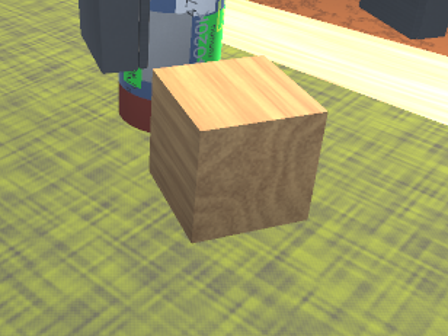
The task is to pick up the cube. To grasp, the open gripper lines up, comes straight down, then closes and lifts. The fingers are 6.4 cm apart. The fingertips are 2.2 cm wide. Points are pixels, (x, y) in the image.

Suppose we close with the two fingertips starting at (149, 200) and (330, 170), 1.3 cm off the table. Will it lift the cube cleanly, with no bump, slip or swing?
Yes.
